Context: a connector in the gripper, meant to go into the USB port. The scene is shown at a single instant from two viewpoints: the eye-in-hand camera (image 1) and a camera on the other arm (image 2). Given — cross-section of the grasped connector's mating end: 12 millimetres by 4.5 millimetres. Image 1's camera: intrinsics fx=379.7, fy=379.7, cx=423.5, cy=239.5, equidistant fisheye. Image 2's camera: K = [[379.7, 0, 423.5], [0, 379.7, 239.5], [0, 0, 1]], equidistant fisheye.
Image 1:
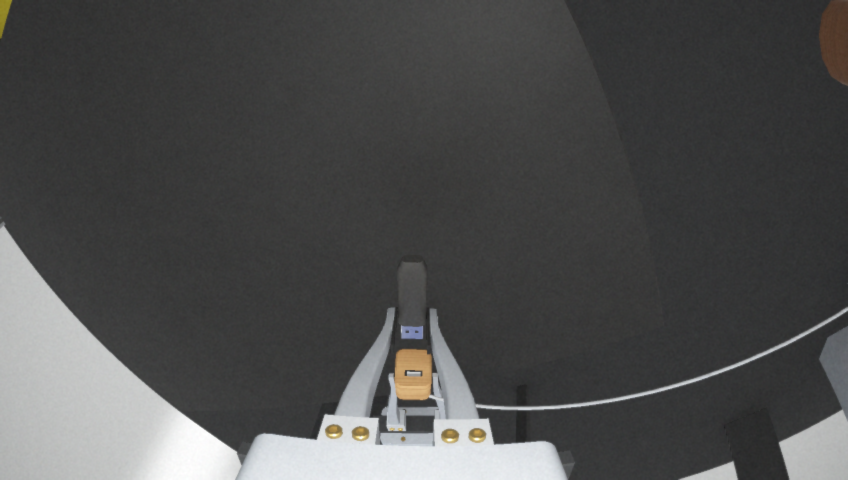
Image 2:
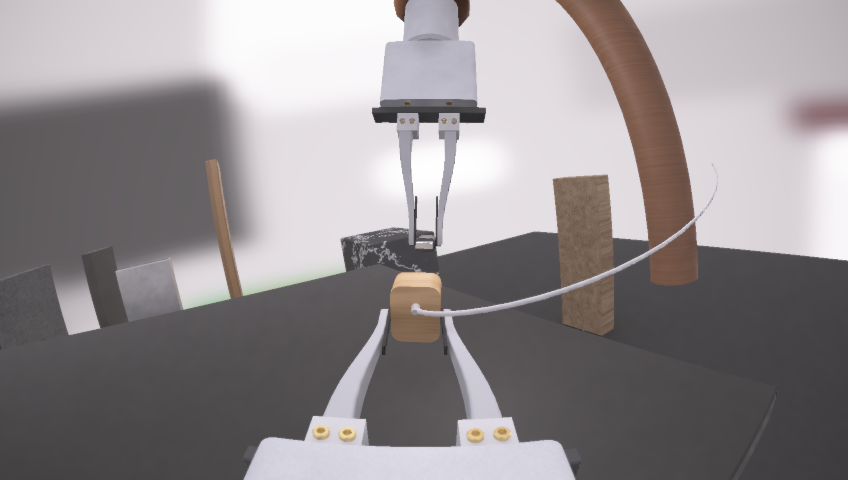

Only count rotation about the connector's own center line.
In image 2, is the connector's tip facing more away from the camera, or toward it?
Toward

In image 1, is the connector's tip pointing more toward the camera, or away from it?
Away
